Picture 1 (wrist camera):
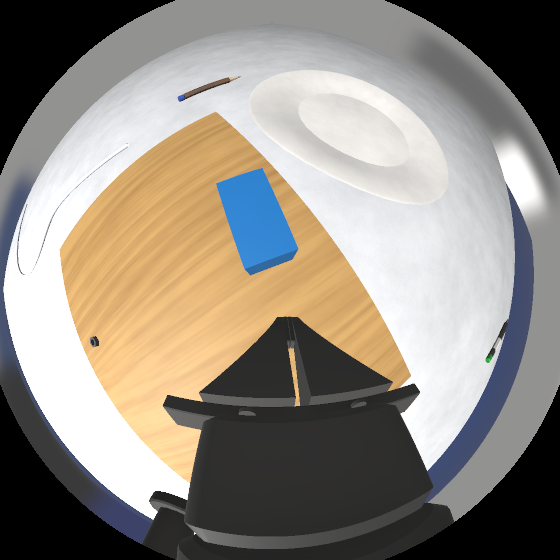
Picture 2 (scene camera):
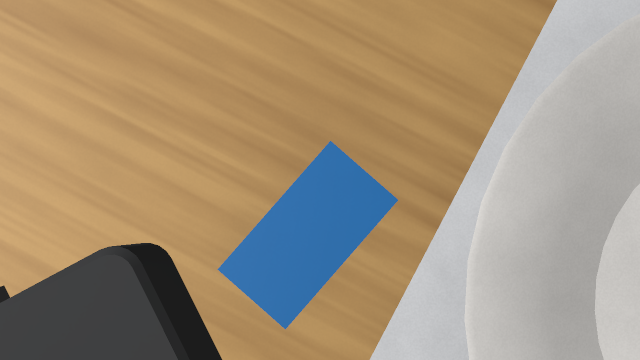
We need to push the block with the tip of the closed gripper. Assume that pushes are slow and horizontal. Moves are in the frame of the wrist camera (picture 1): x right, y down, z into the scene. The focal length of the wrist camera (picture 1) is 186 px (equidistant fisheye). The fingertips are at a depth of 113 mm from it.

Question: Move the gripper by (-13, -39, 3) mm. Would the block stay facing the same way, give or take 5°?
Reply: Yes
